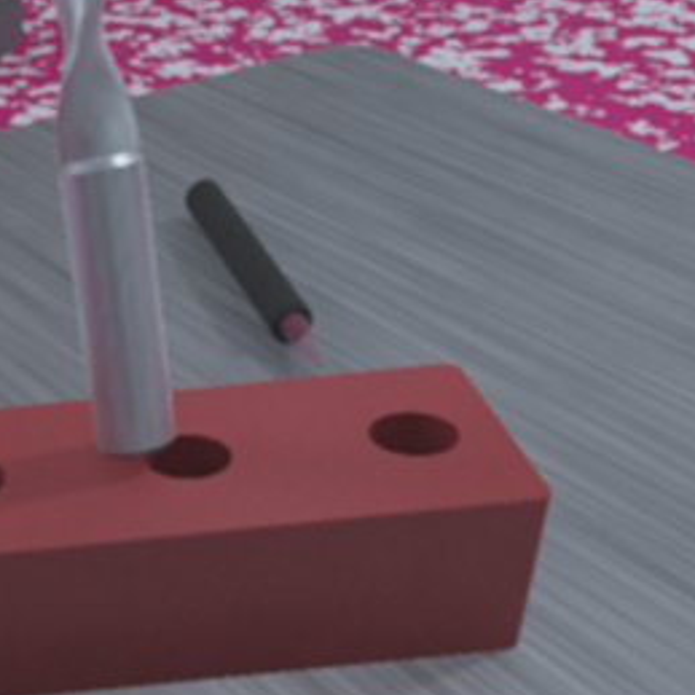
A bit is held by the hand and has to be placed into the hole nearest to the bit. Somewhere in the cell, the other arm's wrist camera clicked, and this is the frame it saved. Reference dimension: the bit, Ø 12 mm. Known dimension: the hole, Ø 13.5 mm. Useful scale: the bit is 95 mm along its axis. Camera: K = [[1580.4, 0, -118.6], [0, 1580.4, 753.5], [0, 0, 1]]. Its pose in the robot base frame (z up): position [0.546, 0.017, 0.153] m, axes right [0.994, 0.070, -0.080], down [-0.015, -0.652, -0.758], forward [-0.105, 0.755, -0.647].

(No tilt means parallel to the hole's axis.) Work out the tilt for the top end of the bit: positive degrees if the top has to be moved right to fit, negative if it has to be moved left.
+9°

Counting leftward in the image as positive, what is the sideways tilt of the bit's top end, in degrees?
9°

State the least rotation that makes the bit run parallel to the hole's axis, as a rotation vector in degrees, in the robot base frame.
[14, 8, 0]
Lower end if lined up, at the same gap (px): (187, 448)
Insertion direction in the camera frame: [0.08, 0.76, 0.65]
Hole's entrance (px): (187, 456)
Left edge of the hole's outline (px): (142, 456)
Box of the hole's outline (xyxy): [143, 434, 232, 479]
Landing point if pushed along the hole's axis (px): (136, 456)
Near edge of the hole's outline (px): (187, 479)

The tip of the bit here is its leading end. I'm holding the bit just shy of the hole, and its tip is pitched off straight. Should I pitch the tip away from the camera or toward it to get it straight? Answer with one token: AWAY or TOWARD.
AWAY

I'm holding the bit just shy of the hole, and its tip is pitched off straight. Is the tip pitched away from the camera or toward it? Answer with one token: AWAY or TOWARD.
TOWARD

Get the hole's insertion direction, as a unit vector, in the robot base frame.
[0.00, 0.00, -1.00]
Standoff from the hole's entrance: 0.1 cm
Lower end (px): (137, 448)
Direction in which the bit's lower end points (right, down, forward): [0.19, 0.88, 0.43]

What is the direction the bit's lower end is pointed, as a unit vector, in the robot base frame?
[0.14, -0.23, -0.96]
